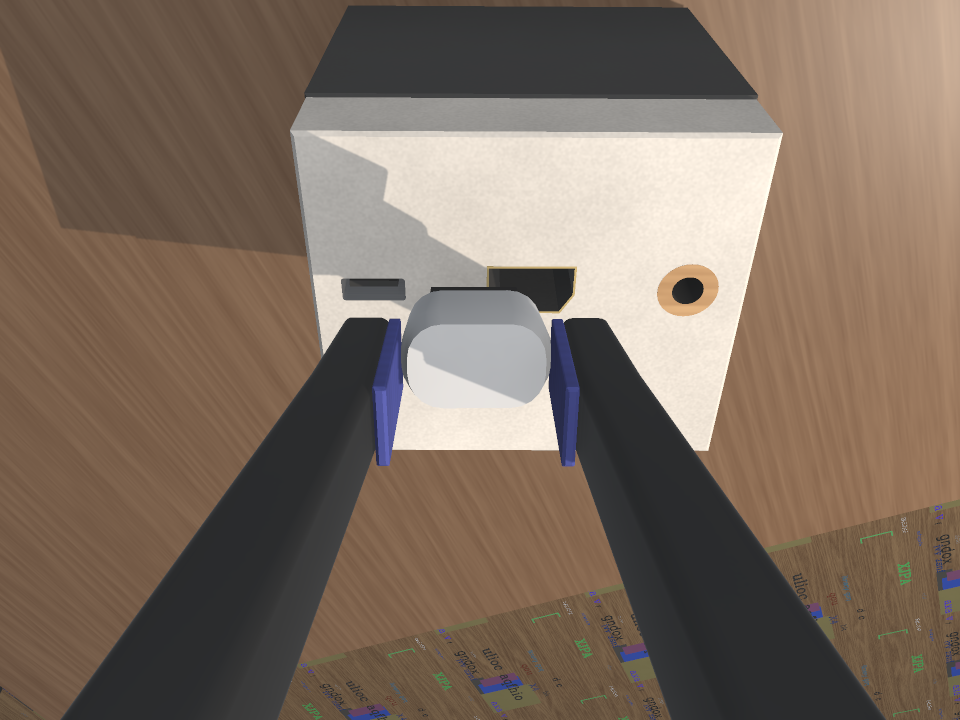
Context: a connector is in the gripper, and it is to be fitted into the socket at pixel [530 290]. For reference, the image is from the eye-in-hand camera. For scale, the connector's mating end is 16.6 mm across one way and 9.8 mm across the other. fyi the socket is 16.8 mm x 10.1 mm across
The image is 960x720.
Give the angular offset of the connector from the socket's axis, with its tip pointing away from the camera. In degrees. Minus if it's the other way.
22

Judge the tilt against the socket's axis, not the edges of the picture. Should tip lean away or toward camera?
toward

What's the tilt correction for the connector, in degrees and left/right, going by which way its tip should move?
2° right

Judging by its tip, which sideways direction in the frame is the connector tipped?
Left

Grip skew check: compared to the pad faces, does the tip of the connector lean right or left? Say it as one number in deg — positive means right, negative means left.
-1

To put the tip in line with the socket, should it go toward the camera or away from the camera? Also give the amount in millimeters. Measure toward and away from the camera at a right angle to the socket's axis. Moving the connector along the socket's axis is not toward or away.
Toward, 1.4 mm

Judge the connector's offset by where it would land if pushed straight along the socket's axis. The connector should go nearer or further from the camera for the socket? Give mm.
Nearer, 1.4 mm.

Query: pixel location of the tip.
[473, 311]

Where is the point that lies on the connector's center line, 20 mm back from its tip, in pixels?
[475, 334]

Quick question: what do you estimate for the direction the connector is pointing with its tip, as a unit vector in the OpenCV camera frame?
[-0.02, -0.26, 0.97]

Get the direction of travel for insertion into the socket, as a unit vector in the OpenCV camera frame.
[0.00, -0.60, 0.80]

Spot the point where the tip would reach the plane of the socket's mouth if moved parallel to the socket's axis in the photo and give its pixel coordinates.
[473, 298]

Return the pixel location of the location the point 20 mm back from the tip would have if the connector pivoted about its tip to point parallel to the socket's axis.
[473, 373]

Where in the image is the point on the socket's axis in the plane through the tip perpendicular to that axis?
[532, 302]

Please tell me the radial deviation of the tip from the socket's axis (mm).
11.5 mm
